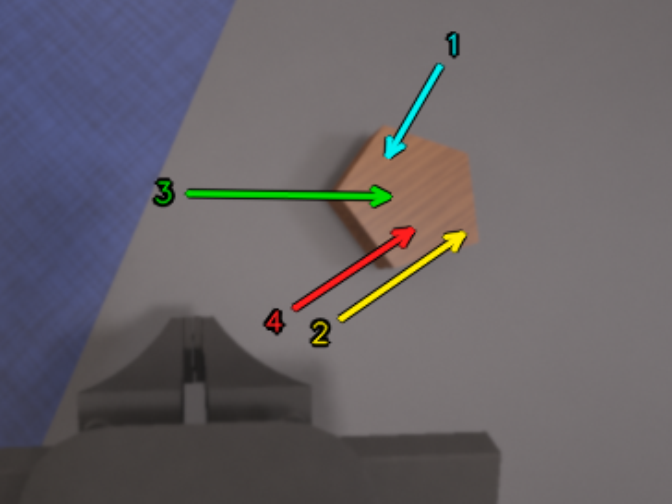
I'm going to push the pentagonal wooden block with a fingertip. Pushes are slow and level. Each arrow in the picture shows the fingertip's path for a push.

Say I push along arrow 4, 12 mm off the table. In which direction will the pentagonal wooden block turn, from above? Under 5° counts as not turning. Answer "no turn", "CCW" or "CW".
CCW
